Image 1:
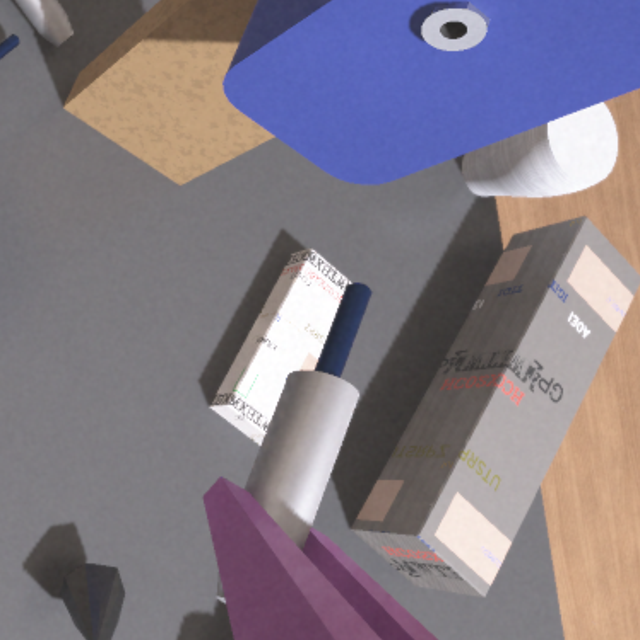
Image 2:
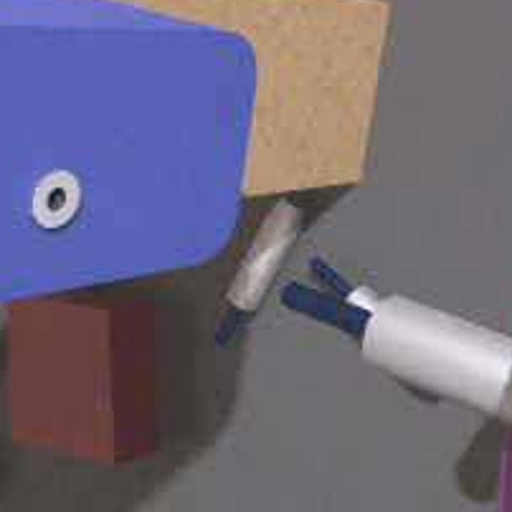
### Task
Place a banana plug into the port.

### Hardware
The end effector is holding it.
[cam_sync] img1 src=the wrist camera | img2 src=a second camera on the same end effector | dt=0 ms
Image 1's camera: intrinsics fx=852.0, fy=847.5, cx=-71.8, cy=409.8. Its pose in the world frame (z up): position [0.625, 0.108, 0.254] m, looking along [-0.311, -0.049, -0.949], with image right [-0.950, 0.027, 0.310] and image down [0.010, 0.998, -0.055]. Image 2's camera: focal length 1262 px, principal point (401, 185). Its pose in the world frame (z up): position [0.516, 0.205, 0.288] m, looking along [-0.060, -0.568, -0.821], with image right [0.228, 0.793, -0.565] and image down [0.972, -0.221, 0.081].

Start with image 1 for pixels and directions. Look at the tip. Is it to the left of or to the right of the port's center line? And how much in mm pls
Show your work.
Tip at (359, 287), port at (453, 30)
Gap along the axis ≈ 51.9 mm
Pushed straight in, it lands at (457, 27)
Its miss has a component of 3.0 px right
Scale that way ≈ 6.47 px/mm
Offset = 3.0 / 6.47 = 0.5 mm
So: 0.5 mm right
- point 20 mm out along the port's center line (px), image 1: (417, 125)
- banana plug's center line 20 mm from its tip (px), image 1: (318, 397)
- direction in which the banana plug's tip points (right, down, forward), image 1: [0.42, -0.89, 0.19]
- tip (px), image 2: (287, 293)
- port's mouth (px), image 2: (56, 199)
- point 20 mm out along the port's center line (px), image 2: (139, 232)
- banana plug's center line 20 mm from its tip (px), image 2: (397, 336)
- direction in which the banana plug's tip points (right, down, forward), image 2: [-0.81, -0.26, 0.53]
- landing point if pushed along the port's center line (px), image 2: (52, 200)
